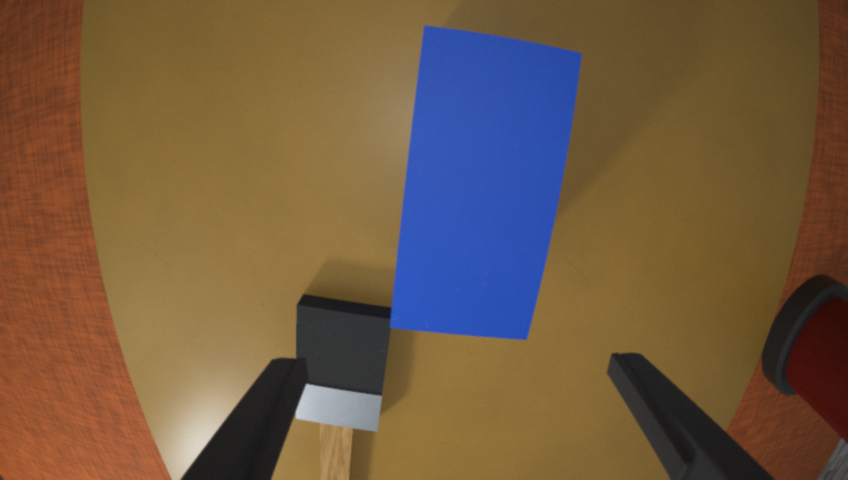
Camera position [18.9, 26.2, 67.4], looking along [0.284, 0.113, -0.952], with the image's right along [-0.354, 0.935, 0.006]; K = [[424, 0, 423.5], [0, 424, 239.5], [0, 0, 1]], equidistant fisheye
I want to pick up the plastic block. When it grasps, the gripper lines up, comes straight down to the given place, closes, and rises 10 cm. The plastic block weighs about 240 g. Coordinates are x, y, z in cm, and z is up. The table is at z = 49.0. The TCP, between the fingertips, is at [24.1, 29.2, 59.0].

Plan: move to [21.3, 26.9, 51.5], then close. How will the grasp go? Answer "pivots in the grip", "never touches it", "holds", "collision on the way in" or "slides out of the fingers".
collision on the way in

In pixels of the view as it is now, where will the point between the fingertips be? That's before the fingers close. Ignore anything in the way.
[415, 173]

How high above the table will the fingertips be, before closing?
2.5 cm

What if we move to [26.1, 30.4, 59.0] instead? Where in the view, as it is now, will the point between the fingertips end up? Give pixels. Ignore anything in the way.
[472, 437]

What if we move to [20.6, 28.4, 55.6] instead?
[473, 191]
